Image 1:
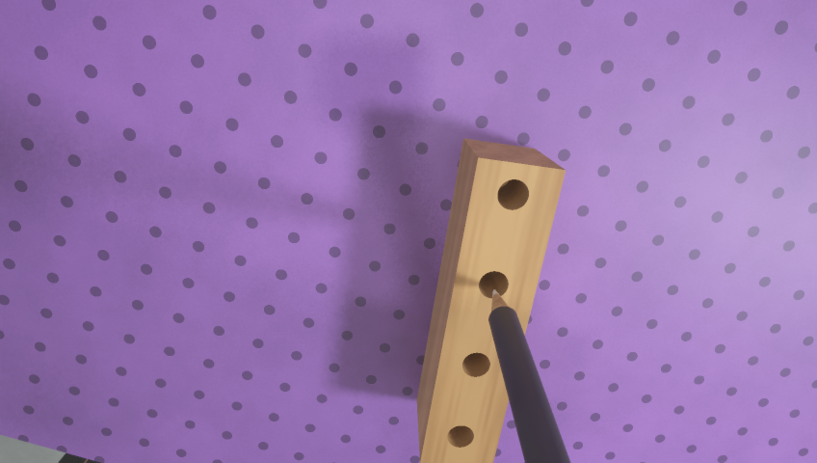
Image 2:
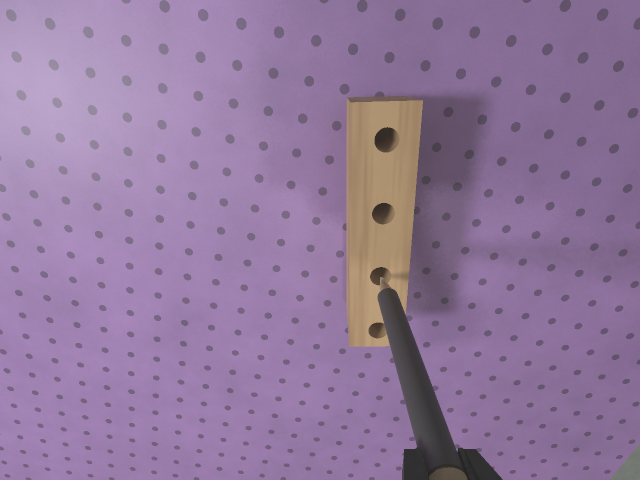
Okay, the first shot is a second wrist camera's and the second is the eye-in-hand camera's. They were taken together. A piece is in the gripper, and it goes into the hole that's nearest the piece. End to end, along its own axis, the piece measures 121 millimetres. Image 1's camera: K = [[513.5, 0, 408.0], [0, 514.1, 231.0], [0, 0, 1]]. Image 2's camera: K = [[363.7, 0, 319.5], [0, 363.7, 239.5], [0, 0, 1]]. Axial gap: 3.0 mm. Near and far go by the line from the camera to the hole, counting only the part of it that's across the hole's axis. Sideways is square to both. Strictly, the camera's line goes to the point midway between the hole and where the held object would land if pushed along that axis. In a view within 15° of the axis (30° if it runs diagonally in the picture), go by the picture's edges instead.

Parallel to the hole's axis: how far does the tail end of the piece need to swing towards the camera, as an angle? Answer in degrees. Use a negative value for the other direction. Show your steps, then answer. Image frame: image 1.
Leading end at [494, 290]
50 mm back along its center line: [520, 373]
If it were straight, that would be at [525, 367]
The difference has a component of 4.1 px further from the camera
At about 2.98 px/mm, that's 4.1 / 2.98 = 1.4 mm
Its tail end leans asin(1.4 / 50) = 2° that way, so its leading end points nearer to the camera
So: 2
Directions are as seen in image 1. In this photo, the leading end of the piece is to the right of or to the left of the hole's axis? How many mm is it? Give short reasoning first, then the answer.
Leading end at [494, 290], hole at [493, 284]
Gap along the axis ≈ 3.0 mm
Pushed straight in, it lands at [493, 287]
Its miss has a component of 1.5 px to the left
Scale that way ≈ 2.64 px/mm
Offset = 1.5 / 2.64 = 0.6 mm
So: 0.6 mm left
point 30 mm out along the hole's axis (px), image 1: [509, 324]
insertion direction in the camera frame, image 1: [-0.02, -0.33, 0.94]
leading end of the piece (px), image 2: [381, 277]
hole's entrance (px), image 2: [380, 276]
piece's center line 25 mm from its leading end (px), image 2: [389, 302]
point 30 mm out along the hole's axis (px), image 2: [388, 308]
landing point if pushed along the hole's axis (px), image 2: [380, 274]
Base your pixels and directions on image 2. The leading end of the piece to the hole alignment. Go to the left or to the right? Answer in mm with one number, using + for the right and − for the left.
-0.3
